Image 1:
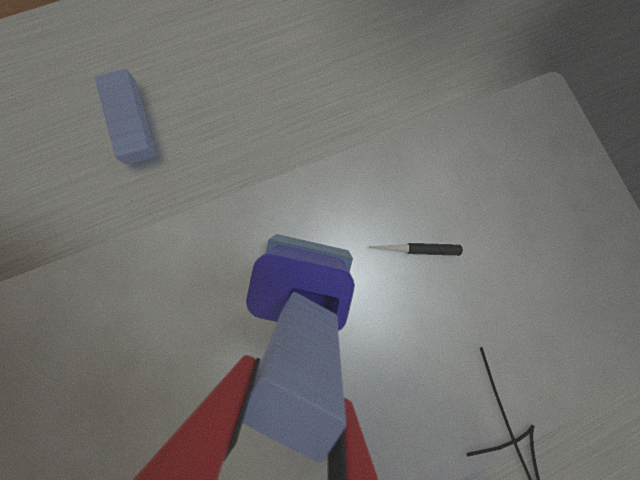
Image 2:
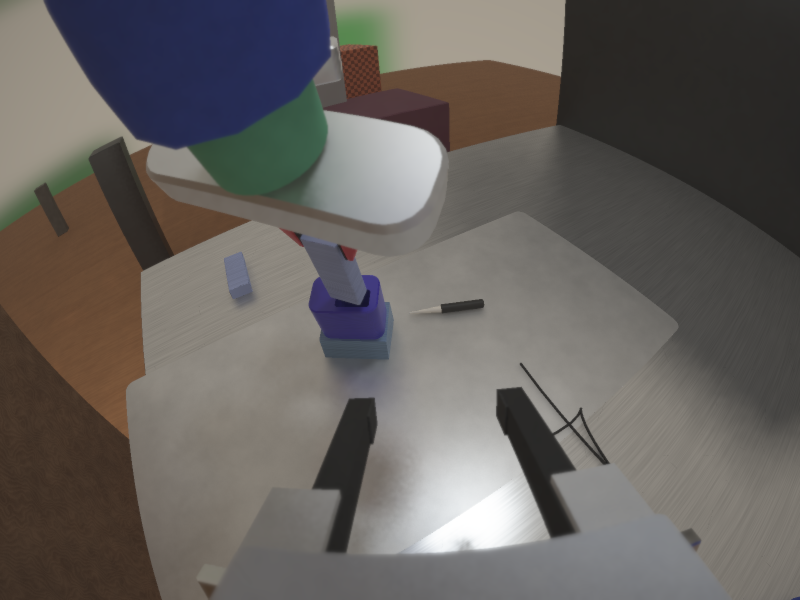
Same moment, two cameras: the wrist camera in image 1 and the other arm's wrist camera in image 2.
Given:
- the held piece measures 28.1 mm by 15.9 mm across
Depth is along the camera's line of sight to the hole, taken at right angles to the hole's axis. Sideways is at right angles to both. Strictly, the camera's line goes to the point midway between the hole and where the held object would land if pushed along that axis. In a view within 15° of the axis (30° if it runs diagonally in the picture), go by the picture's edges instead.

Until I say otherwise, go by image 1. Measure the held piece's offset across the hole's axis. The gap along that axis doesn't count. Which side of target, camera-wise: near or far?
Far.
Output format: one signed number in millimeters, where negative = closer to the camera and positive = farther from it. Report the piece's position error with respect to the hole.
1
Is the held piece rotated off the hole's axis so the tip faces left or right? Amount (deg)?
right, 1°
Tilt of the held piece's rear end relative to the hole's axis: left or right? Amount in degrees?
left, 1°
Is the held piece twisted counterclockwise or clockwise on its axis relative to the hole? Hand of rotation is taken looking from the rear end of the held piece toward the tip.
clockwise
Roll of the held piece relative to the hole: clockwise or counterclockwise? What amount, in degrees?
clockwise, 17°
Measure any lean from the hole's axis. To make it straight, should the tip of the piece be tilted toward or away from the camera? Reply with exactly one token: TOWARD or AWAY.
AWAY
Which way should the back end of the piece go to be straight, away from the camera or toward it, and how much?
Toward the camera, 3 degrees.
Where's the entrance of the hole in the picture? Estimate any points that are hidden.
[312, 306]
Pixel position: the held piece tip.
[308, 315]
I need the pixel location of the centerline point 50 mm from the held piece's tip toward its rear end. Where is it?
[300, 367]
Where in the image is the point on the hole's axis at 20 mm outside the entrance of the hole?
[311, 319]
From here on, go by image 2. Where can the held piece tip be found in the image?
[348, 293]
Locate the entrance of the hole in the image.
[352, 298]
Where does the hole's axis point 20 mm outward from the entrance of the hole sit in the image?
[347, 284]
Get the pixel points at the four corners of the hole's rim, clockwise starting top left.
[337, 289], [370, 289], [368, 307], [334, 306]
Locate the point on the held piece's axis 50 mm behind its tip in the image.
[332, 258]
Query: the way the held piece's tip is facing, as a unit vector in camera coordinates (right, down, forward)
[0.10, 0.48, 0.87]
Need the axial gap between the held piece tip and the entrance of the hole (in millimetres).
10 mm
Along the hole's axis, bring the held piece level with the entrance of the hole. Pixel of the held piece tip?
[350, 299]
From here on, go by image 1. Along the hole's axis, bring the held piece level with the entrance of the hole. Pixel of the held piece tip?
[309, 309]
